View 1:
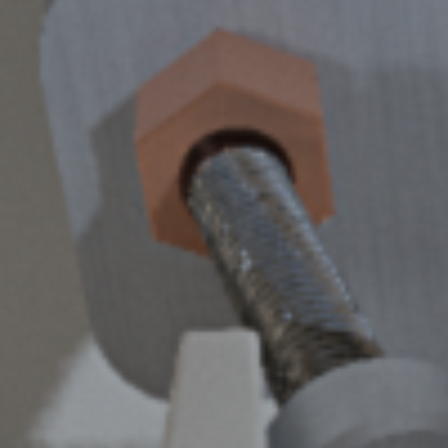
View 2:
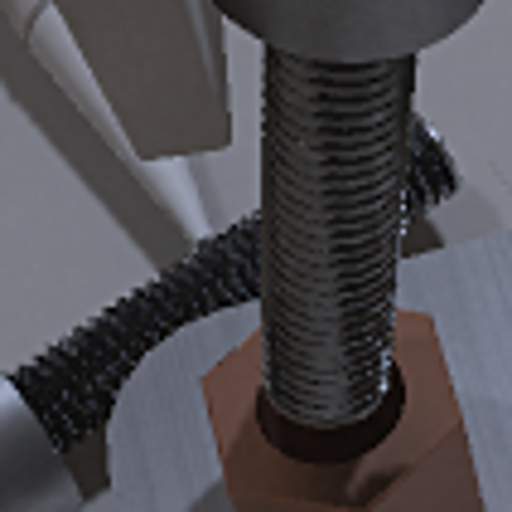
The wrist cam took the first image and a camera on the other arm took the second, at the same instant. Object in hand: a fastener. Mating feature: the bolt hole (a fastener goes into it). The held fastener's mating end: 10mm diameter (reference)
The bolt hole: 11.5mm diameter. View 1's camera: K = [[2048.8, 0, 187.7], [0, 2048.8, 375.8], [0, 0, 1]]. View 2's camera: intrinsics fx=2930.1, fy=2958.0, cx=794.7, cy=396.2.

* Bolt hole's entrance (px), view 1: (236, 180)
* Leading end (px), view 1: (238, 192)
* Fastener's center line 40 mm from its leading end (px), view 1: (343, 406)
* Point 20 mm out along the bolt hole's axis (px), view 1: (242, 276)
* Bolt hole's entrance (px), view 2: (330, 399)
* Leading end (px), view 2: (325, 375)
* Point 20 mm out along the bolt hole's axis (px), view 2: (285, 249)
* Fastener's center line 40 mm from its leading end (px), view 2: (341, 31)
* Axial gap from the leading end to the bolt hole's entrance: 3 mm
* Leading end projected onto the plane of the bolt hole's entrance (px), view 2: (331, 397)
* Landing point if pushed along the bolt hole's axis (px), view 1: (237, 178)
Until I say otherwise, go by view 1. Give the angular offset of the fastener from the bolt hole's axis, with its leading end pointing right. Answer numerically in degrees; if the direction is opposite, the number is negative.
-11
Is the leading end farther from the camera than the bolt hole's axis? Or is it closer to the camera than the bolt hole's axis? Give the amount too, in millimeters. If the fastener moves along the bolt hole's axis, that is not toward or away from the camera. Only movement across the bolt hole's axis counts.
0 mm
